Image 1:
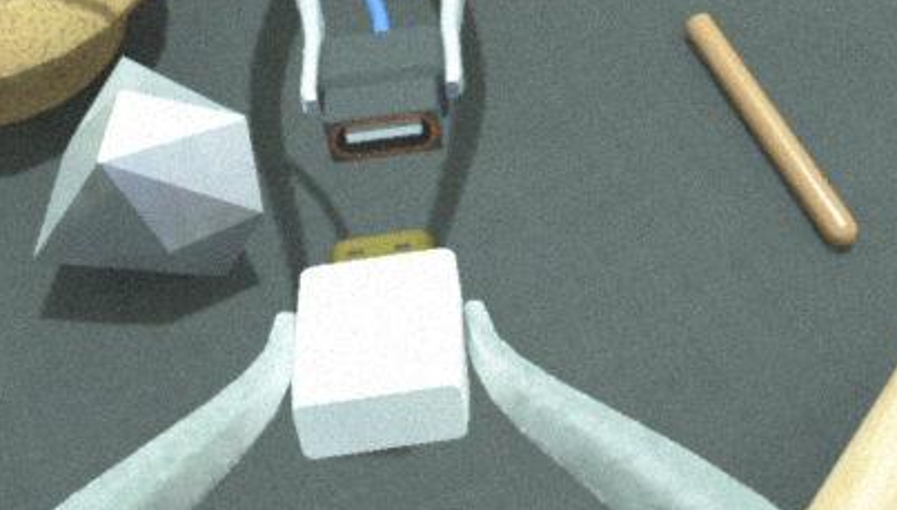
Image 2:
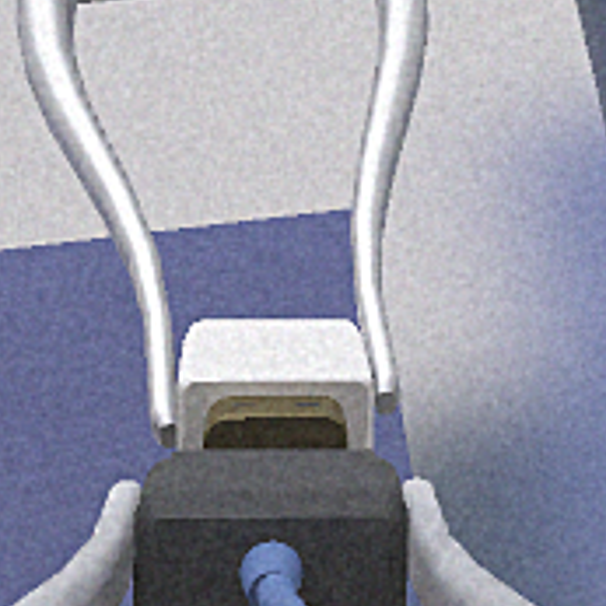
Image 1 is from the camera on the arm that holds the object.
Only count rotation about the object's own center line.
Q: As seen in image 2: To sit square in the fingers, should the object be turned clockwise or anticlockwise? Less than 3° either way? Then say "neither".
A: anticlockwise
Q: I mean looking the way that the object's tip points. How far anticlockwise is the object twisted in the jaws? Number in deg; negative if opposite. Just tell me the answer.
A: 7.6
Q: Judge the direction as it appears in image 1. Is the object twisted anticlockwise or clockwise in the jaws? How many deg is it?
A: anticlockwise, 7.6°
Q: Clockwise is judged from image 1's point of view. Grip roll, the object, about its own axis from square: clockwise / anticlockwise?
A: anticlockwise
